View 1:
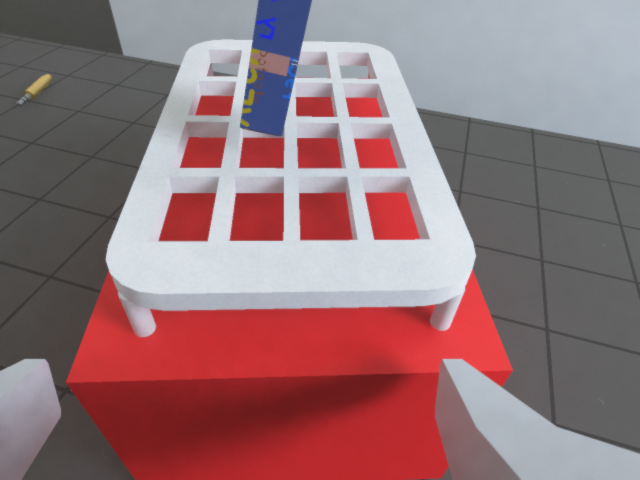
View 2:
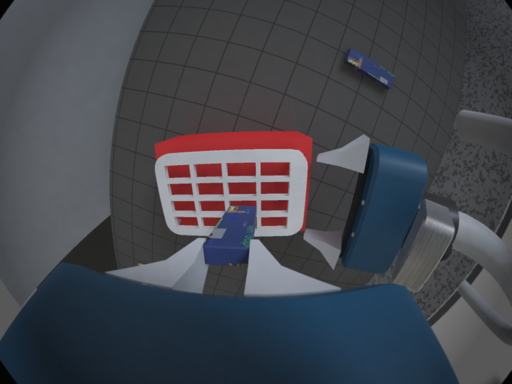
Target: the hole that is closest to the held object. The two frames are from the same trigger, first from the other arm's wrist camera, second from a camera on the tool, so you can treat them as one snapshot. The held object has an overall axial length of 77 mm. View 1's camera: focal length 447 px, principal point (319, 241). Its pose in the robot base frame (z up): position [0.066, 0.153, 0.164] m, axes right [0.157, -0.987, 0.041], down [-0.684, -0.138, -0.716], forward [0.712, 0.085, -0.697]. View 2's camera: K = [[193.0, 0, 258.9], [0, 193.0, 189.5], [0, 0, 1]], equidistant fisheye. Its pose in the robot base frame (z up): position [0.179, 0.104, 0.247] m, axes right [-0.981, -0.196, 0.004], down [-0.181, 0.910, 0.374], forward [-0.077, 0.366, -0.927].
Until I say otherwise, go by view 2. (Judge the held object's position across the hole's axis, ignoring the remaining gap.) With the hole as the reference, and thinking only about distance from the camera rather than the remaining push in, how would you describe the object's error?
Closer to the camera than the target

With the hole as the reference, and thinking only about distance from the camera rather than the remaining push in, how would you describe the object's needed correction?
Further from the camera

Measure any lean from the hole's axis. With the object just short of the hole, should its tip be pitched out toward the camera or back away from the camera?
Out toward the camera

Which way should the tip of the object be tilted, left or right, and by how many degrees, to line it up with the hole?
Left, 4 degrees

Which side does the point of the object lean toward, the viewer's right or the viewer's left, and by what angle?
The viewer's right, 4°
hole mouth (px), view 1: (261, 143)
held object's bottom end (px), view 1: (262, 114)
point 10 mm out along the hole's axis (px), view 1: (259, 112)
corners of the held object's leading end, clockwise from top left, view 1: (248, 94), (279, 101), (278, 136), (242, 129)
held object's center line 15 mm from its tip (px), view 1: (272, 61)
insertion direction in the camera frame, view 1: [-0.04, 0.72, 0.70]
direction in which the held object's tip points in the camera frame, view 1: [-0.25, 0.72, 0.64]
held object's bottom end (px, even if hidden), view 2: (243, 211)
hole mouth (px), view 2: (242, 207)
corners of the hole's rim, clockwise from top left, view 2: (228, 200), (256, 200), (256, 213), (229, 213)
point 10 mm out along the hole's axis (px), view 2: (242, 212)
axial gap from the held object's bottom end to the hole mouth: 10.2 mm
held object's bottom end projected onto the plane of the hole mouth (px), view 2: (244, 206)
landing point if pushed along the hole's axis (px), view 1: (264, 146)
